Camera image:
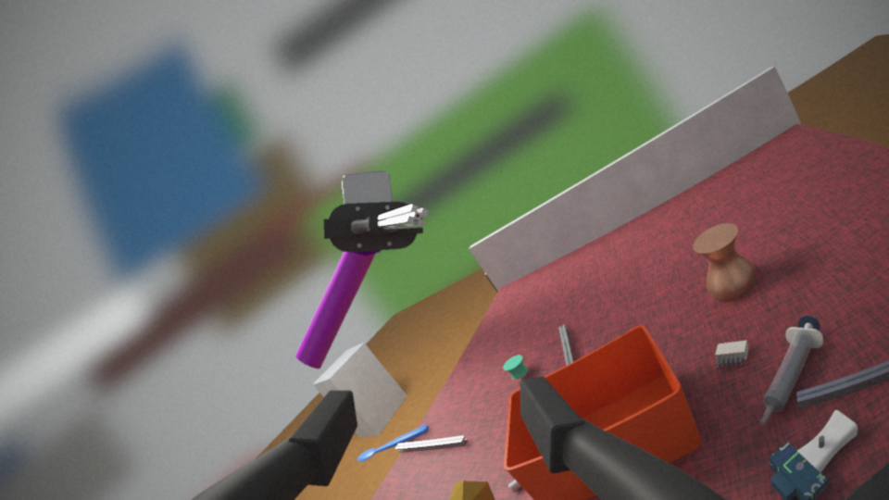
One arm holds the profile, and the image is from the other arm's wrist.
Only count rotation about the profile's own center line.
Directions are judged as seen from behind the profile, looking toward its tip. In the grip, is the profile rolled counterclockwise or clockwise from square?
Counterclockwise
